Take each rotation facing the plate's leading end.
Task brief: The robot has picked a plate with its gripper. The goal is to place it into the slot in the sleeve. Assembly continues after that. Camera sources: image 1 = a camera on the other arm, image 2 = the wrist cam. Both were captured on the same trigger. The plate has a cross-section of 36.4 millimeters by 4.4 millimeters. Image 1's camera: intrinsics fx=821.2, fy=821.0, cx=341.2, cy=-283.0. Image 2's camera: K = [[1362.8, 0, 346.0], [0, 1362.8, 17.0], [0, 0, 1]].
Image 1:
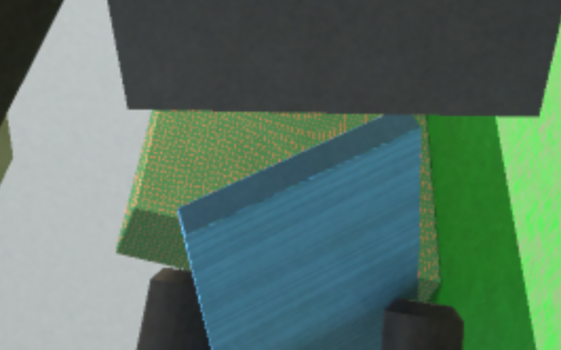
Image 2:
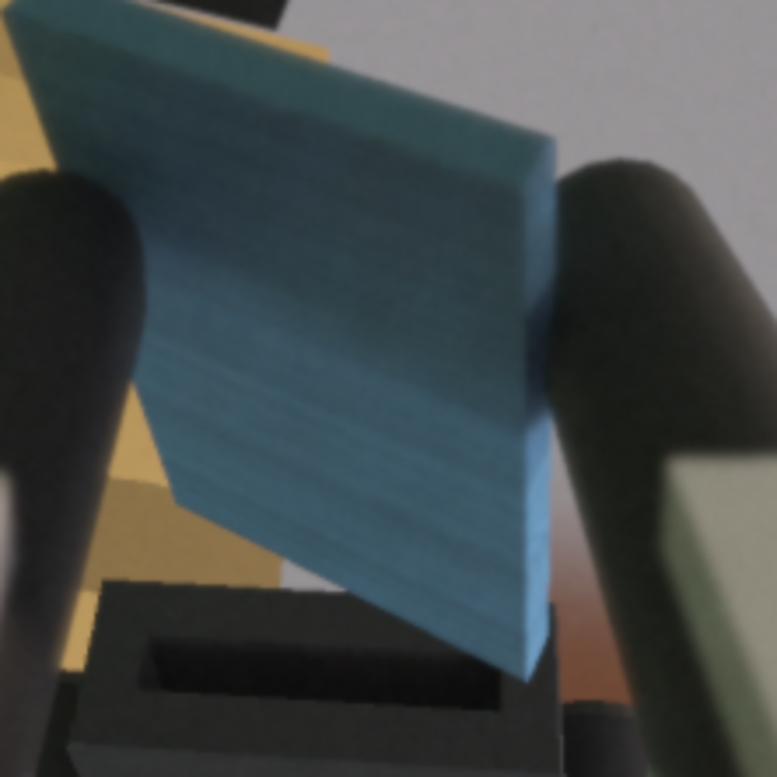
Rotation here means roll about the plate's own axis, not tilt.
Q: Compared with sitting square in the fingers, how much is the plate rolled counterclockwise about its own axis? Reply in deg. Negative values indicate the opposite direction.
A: 30.1
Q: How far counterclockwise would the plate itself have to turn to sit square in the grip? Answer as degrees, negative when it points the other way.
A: -30.1
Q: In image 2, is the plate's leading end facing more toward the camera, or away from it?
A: Away
